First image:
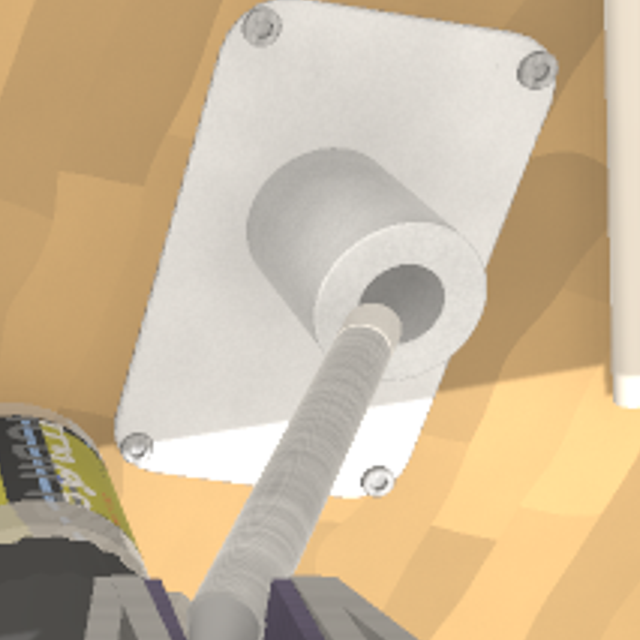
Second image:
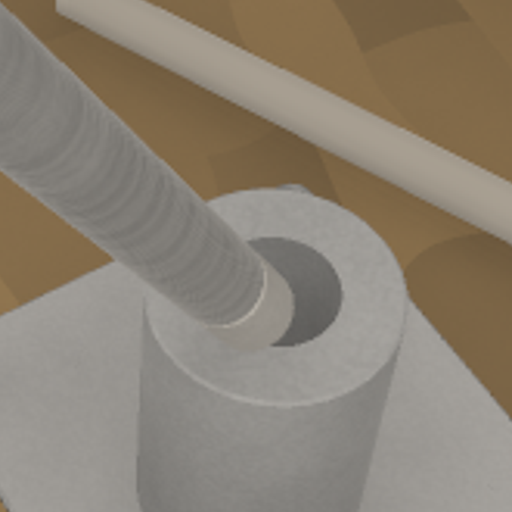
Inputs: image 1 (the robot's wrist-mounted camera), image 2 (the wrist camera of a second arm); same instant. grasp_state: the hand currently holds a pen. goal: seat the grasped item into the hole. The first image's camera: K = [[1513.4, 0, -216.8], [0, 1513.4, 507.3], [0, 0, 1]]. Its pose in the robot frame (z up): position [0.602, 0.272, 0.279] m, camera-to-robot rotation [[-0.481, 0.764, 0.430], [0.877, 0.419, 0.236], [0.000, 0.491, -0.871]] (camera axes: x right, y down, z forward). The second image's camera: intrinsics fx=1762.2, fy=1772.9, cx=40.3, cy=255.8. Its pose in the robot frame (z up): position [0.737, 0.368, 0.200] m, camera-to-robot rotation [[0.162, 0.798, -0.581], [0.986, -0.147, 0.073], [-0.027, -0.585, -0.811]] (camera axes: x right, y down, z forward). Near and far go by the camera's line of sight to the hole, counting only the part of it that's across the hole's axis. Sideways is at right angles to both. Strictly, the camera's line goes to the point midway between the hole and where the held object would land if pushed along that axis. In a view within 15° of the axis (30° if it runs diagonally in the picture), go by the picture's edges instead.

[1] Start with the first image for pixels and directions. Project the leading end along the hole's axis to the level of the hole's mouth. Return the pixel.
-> (365, 318)
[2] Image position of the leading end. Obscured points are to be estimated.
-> (373, 327)
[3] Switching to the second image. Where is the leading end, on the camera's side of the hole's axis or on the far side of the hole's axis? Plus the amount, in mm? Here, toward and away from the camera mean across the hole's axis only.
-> 5.6 mm to the camera's side
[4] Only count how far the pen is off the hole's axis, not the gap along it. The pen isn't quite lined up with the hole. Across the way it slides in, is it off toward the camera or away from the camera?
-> toward
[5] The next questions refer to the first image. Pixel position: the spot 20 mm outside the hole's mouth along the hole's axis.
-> (447, 353)
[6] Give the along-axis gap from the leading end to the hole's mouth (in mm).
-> 4.0
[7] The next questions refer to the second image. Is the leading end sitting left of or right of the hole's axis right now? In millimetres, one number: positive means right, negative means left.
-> -1.9
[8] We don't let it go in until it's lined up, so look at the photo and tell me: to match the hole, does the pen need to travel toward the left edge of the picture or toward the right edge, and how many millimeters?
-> Toward the right edge, 1.9 mm
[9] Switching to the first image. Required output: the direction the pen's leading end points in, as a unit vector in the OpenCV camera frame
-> [0.47, -0.44, 0.77]
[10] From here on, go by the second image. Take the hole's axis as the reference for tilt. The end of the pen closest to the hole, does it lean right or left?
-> It leans right.
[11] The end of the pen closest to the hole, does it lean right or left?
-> It leans right.
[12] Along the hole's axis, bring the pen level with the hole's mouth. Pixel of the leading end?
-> (251, 332)
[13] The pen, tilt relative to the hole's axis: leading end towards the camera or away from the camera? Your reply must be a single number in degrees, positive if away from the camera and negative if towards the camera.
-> +22
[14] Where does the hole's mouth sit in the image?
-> (275, 290)
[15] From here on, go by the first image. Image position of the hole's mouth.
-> (401, 305)
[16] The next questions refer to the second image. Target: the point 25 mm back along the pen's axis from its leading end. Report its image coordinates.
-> (175, 242)
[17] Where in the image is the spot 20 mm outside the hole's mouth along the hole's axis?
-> (292, 173)
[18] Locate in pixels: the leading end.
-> (254, 311)
